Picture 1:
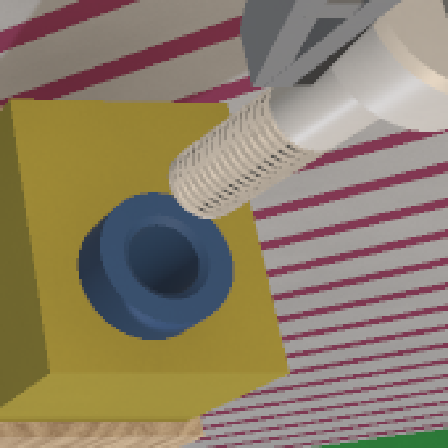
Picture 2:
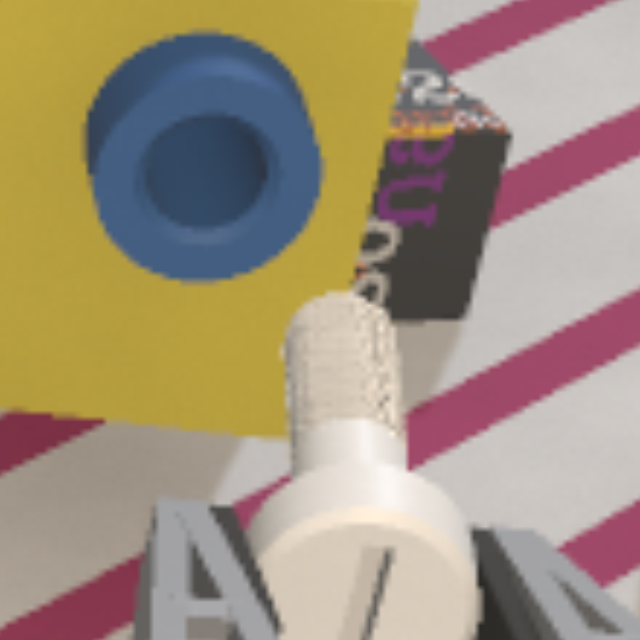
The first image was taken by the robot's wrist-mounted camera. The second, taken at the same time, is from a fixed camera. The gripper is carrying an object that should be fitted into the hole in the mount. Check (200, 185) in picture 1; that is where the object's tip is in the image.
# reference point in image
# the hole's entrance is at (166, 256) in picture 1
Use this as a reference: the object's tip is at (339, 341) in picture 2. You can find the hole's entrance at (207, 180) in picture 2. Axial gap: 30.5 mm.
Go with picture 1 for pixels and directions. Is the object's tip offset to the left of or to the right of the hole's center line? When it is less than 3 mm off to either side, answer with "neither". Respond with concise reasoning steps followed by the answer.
Leading end at (200, 185), hole at (166, 256)
Gap along the axis ≈ 30.5 mm
Pushed straight in, it lands at (114, 255)
Its miss has a component of 51.9 px to the left
Scale that way ≈ 6.23 px/mm
Offset = 51.9 / 6.23 = 8.3 mm
=> left

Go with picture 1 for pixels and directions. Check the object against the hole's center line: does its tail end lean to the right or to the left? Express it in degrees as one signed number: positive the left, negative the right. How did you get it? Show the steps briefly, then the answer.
Leading end at (200, 185)
30 mm back along its center line: (336, 93)
If it were straight, that would be at (313, 92)
The difference has a component of 24.4 px to the right
At about 8.33 px/mm, that's 24.4 / 8.33 = 2.9 mm
Its tail end leans asin(2.9 / 30) = 6° that way, so its leading end points to the left
=> -6

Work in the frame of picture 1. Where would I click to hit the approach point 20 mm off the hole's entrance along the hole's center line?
(224, 213)

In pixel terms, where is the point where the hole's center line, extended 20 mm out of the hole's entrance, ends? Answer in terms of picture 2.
(232, 276)

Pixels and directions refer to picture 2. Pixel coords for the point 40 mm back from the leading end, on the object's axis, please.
(356, 558)

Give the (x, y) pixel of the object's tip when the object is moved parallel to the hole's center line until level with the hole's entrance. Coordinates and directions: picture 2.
(295, 191)

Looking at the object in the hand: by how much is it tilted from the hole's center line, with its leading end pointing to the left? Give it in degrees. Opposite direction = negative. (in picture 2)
-5

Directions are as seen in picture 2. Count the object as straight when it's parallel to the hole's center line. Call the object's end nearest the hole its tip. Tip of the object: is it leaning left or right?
Right.

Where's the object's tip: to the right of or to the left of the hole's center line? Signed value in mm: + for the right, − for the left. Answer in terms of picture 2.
7.5
